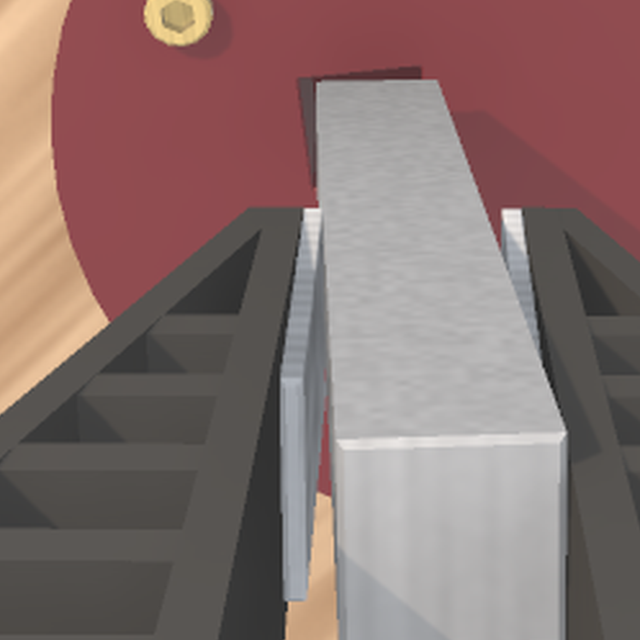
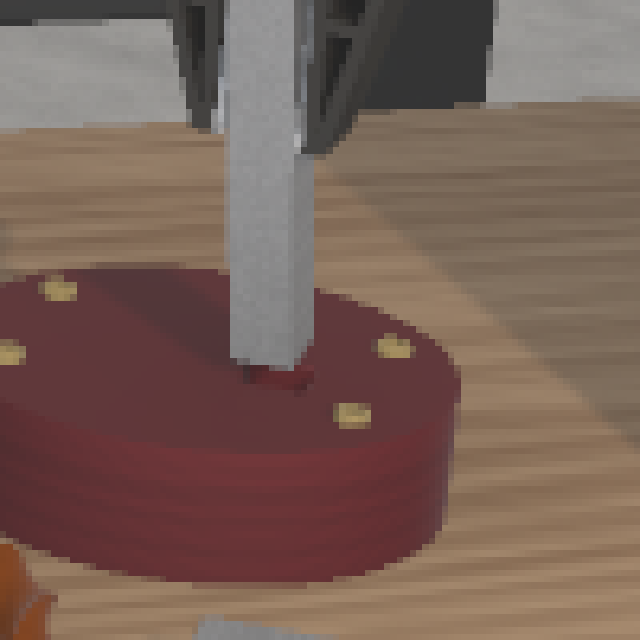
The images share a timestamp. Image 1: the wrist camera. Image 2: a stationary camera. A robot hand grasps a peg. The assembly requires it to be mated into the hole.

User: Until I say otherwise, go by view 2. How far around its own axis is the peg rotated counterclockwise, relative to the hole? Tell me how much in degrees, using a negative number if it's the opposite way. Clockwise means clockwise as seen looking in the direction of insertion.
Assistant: -6
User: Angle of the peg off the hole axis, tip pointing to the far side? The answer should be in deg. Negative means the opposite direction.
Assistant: 11
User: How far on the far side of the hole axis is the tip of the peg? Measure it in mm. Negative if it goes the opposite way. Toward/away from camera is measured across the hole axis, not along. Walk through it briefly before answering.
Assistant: View 2: tip at x=271, y=350, hole at x=276, y=375
View 1: tip at x=377, y=138, hole at x=366, y=129
Let g be the gap along the axis, d the offset away from view 2's camera, and s the offset to the right in view 2
s ≈ -1.0 mm
In view 2 it looks 3.3 mm out along the axis: 0.94 g + 0.35 d = 3.3
In view 1 it looks 0.7 mm out along the axis: 0.42 g + 0.87 d + 0.25 s = 0.7
Solving: g = 3.8 mm, d = -0.7 mm
=> -0.7
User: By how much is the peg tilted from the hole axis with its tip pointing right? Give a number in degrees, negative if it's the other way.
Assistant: 5
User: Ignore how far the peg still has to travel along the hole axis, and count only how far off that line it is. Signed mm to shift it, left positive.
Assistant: -1.0 mm
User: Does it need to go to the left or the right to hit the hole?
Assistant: right
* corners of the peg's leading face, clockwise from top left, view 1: x=315, y=80, x=436, y=78, x=437, y=195, x=317, y=198
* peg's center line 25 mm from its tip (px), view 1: x=394, y=232
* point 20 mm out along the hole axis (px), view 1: x=368, y=259
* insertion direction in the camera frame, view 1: [-0.03, -0.39, 0.92]
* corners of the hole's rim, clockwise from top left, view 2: x=251, y=358, x=317, y=370, x=302, y=392, x=235, y=380
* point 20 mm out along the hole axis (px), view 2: x=292, y=234
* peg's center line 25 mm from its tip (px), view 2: x=271, y=186
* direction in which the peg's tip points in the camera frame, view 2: [0.06, 0.87, 0.49]
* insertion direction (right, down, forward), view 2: [-0.06, 0.94, 0.33]
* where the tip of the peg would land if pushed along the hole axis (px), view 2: x=268, y=376
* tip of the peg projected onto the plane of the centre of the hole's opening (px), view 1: x=376, y=116
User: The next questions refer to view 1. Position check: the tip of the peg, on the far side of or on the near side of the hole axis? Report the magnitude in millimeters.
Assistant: 1.0 mm to the near side
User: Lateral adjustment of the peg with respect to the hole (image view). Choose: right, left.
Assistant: Left
